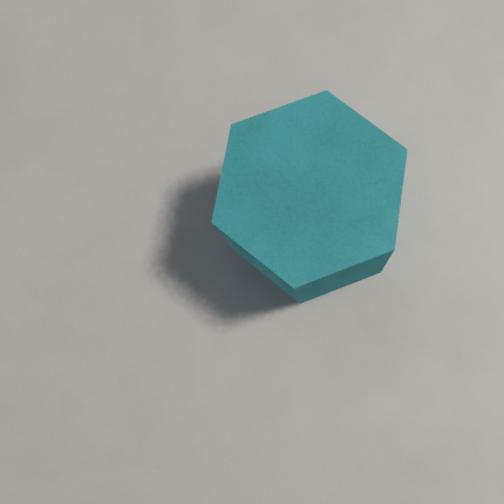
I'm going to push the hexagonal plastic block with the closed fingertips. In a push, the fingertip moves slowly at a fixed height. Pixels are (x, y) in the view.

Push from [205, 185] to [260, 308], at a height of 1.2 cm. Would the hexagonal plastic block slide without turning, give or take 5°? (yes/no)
no
